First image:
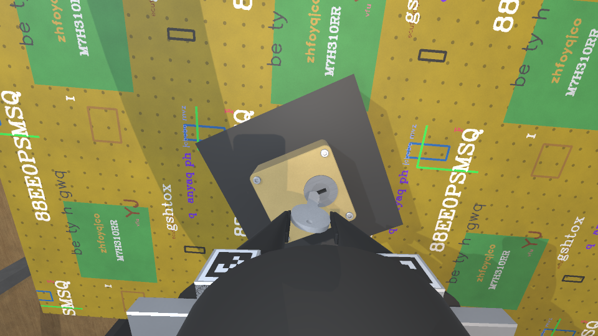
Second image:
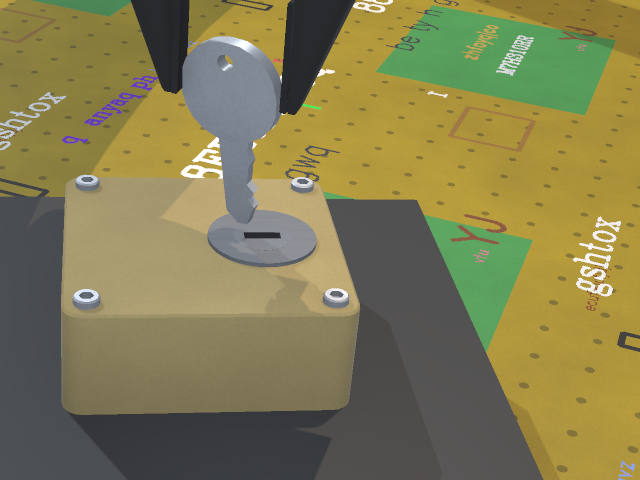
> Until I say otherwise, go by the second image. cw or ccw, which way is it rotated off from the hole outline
cw

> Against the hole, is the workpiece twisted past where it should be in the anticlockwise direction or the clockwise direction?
clockwise

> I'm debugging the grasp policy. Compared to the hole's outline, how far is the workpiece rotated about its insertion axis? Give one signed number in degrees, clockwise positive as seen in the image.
34°

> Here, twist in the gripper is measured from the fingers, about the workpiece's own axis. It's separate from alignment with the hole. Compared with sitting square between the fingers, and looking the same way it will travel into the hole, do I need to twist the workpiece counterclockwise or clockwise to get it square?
counterclockwise

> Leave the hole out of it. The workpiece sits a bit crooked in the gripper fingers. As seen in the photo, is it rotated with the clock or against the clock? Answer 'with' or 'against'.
with

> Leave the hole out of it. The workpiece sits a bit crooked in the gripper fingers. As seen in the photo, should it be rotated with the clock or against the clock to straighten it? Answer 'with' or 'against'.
against

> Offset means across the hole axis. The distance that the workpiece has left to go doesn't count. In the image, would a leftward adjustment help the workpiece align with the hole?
No

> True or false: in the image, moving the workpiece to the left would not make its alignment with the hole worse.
False

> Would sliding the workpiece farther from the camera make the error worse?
Yes

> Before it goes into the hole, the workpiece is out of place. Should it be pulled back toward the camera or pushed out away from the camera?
Pulled back

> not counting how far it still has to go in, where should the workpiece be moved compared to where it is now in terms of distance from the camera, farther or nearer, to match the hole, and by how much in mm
nearer, 1.4 mm

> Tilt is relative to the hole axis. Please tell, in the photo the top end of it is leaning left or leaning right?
left
